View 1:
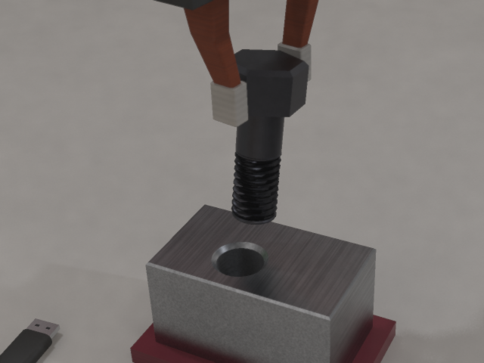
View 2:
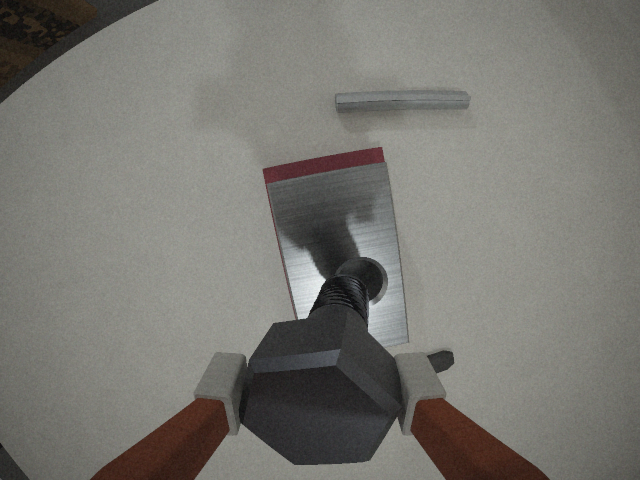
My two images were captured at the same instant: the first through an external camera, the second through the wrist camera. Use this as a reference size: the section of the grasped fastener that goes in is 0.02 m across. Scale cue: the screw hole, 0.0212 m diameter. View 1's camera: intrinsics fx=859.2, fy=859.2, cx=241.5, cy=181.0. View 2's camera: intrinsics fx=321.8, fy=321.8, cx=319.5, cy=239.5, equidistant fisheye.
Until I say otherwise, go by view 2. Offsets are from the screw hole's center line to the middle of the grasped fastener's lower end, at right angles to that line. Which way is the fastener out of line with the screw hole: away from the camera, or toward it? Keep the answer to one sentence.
It is out of line toward the camera.

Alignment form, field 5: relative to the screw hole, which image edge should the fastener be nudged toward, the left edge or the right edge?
Right edge

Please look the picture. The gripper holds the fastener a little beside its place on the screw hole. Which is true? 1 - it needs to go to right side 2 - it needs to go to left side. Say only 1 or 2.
1

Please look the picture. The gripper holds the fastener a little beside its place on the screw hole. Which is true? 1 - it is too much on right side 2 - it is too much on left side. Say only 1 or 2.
2

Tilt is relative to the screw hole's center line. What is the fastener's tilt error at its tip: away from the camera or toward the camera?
The tip is off by 3° away from the camera.

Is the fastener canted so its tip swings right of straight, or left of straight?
Right
